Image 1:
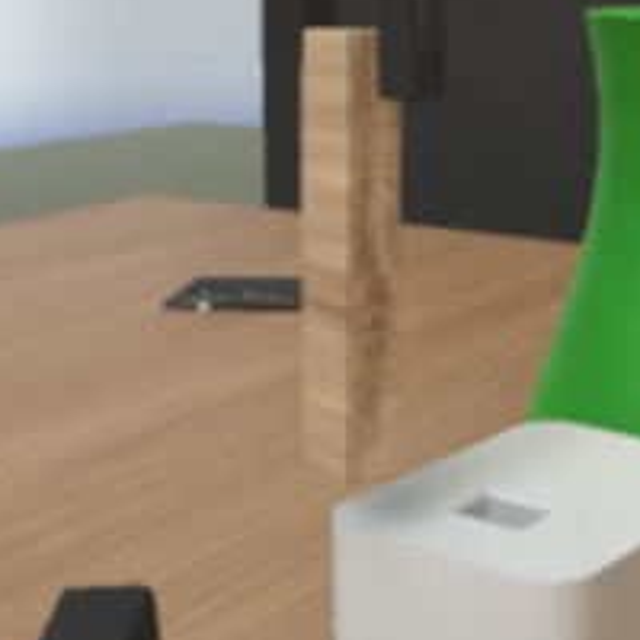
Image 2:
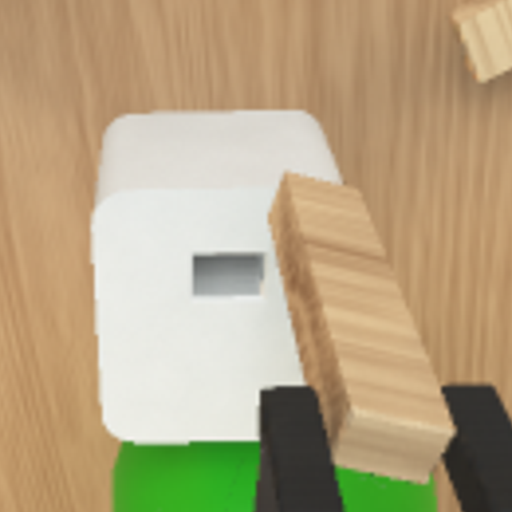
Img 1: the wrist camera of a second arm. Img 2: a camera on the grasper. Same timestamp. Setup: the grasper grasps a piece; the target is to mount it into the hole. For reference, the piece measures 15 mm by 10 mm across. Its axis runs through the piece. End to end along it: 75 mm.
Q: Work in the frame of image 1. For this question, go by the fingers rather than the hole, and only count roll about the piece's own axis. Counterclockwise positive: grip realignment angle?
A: +16°
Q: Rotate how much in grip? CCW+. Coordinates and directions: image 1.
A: +16°
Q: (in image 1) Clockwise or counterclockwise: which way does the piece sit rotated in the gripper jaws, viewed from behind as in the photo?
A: Clockwise
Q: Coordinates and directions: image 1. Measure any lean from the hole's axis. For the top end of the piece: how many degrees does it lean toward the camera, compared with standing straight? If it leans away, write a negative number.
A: -2°
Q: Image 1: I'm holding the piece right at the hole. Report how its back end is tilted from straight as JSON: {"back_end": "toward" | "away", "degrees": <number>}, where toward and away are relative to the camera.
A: {"back_end": "away", "degrees": 2}
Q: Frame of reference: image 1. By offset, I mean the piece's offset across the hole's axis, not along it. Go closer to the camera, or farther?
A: Farther.
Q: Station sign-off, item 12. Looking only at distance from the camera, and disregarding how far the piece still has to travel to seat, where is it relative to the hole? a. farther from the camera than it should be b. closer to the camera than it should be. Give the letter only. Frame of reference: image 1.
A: b
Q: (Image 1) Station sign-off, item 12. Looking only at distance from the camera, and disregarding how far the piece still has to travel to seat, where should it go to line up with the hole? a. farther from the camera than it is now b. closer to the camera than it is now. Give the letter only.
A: a
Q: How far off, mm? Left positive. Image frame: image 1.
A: 26.0 mm
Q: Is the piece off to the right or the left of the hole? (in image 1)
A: It's off to the left.
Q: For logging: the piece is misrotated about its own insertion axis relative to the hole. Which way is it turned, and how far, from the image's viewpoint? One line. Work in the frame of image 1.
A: clockwise 16 degrees
